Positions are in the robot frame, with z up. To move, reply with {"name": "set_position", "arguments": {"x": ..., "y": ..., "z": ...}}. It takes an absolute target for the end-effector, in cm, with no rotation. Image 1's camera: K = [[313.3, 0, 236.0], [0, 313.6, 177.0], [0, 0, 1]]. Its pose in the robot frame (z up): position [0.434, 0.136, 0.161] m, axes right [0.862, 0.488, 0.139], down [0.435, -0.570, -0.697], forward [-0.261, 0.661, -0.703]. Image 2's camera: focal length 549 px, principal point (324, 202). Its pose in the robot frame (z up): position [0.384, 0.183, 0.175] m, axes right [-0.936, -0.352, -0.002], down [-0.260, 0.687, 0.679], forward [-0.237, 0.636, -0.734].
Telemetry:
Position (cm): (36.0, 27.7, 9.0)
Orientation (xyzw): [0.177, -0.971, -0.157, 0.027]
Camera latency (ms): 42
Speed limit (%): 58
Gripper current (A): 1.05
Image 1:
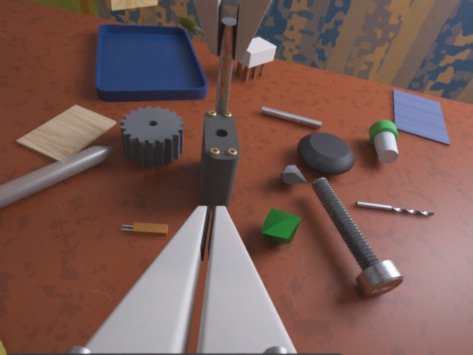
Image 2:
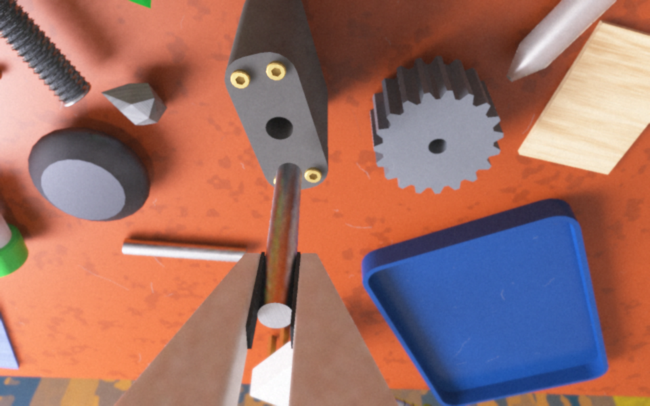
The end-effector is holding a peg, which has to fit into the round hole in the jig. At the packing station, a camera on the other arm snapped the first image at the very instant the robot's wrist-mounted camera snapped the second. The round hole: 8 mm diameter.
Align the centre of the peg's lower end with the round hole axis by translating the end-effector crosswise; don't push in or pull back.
{"name": "set_position", "arguments": {"x": 36.6, "y": 26.9, "z": 9.0}}
